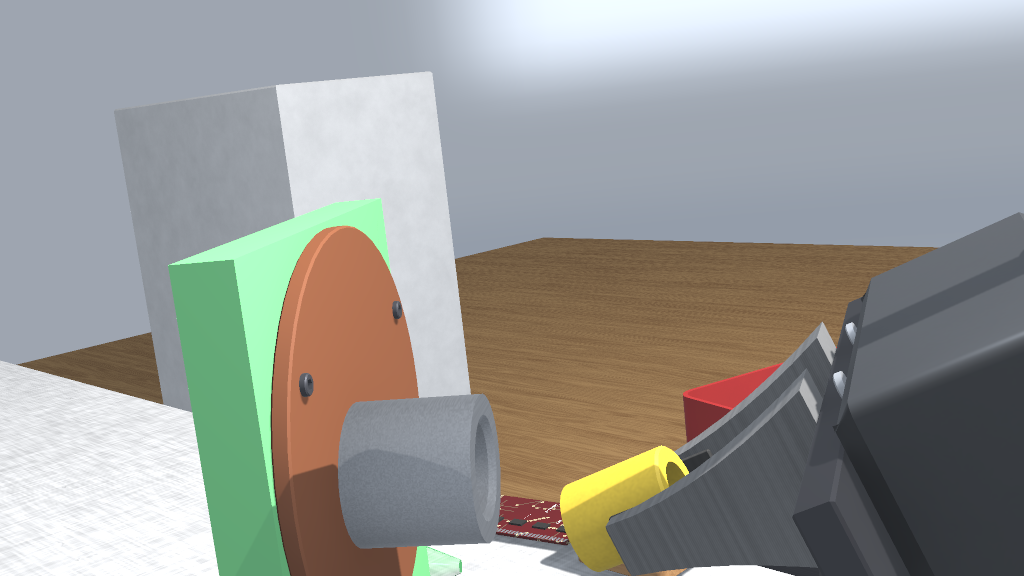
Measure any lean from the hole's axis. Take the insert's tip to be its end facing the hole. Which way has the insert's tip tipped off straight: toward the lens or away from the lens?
Away from the lens, by 19°.
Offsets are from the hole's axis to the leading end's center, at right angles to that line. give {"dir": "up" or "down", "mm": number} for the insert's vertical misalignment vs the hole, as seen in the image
{"dir": "down", "mm": 14.0}
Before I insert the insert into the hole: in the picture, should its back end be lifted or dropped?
Dropped
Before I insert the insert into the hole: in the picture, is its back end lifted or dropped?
Lifted
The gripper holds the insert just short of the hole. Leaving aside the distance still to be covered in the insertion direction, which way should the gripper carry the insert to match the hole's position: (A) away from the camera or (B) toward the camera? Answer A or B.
A
